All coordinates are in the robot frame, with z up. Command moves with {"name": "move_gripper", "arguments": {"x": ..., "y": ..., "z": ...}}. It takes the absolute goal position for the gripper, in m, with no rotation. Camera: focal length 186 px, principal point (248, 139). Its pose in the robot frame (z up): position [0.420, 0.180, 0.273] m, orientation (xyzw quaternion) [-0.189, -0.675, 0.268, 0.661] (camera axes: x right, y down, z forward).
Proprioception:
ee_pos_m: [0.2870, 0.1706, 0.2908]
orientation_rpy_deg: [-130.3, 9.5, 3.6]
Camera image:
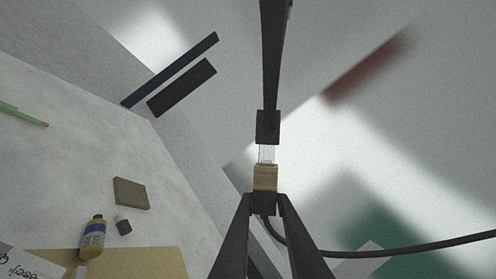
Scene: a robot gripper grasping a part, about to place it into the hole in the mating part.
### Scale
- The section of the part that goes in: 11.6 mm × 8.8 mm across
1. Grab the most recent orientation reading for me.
[-130.3, 9.5, 3.6]
